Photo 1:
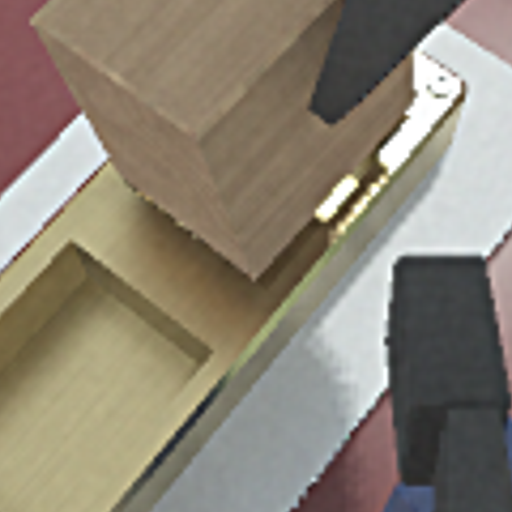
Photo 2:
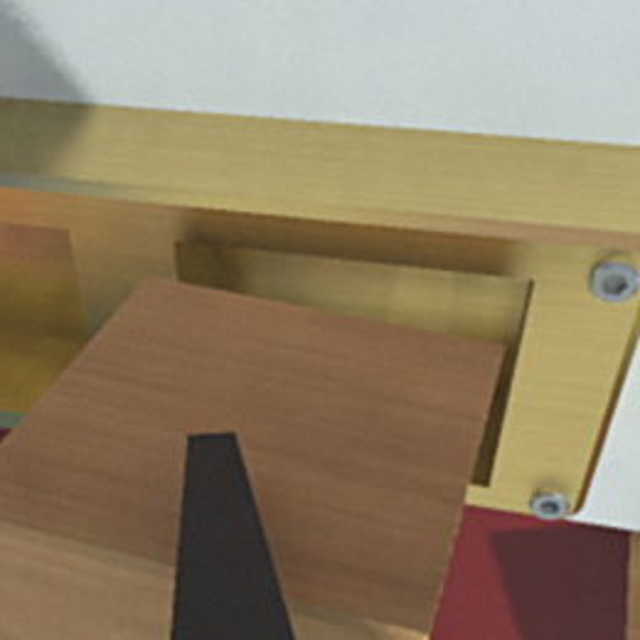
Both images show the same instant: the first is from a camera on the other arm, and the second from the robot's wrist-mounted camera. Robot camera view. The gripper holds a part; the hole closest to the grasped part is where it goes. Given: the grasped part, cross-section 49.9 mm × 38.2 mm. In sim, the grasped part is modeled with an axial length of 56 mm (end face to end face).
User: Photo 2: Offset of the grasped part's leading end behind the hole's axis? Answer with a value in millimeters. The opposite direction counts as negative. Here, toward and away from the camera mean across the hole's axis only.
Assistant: 2.3
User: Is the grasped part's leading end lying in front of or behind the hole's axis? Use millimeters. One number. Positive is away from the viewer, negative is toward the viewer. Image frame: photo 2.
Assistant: 2.3
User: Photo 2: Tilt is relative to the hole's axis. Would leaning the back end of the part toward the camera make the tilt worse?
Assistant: Yes
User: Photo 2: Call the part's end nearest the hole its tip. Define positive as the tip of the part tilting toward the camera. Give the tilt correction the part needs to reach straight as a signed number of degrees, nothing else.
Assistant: 7
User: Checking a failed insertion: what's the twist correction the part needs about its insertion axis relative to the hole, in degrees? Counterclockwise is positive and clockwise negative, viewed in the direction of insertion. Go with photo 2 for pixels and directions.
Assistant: 3°
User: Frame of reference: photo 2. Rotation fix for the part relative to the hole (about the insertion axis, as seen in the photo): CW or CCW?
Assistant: CCW
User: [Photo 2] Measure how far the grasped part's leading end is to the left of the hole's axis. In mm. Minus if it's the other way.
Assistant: 2.3
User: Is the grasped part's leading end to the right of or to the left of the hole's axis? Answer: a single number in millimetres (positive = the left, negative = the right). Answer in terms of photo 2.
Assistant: 2.3
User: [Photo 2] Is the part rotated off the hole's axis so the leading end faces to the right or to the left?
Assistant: right
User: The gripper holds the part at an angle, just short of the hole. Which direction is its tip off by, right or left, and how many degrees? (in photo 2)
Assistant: Right, 4 degrees
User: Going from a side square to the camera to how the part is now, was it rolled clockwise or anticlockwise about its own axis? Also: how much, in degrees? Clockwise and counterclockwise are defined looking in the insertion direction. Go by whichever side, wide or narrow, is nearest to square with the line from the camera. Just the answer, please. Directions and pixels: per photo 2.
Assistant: 17° anticlockwise
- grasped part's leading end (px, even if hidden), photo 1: x=267, y=139
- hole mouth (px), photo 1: x=269, y=148
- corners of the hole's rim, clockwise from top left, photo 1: x=272, y=21, x=413, y=116, x=266, y=289, x=123, y=182
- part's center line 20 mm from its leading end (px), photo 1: x=251, y=87
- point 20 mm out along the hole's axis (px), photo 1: x=268, y=103
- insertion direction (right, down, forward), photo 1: [0.02, 0.39, 0.92]
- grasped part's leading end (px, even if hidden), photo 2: x=307, y=423
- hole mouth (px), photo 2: x=340, y=371
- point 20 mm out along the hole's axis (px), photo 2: x=311, y=459
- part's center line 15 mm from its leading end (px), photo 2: x=278, y=481
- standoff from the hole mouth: 10.8 mm
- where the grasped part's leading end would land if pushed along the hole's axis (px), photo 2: x=322, y=378
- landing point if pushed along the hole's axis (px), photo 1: x=267, y=162
